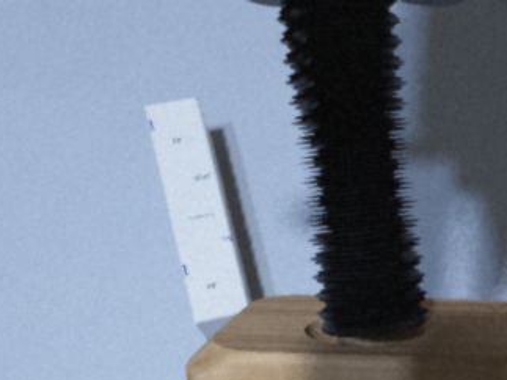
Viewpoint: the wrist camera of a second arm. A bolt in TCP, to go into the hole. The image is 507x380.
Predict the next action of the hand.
Swing the bolt's tail end 7° right and 4° toward the camera, pivoting on its tip. Move the bolt 0.9 mm left and 1.7 mm away from the camera. Then push it straight in.
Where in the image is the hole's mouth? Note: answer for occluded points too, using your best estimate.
(365, 329)
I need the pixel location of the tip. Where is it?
(375, 326)
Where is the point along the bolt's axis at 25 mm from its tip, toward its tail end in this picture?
(339, 22)
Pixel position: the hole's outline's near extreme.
(364, 345)
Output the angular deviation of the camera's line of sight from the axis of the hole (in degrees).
75°
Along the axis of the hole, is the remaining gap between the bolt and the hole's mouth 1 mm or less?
yes
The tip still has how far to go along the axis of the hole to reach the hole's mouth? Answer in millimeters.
0.8 mm
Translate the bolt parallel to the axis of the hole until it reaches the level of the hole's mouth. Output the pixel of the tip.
(375, 334)
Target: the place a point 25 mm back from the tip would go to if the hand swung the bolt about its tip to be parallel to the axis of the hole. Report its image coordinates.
(375, 18)
